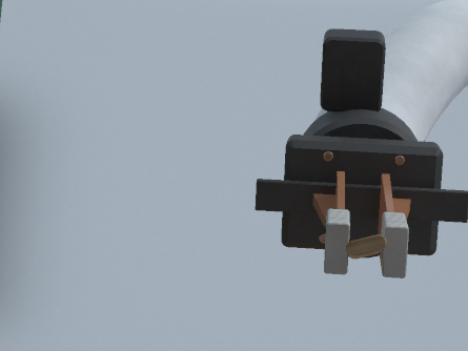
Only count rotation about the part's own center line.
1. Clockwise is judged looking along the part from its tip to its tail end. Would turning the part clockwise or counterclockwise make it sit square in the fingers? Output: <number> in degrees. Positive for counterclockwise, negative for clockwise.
-17

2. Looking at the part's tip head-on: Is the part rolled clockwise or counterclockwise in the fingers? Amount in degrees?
17° counterclockwise

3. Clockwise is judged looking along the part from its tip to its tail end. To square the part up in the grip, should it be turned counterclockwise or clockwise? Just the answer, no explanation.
clockwise
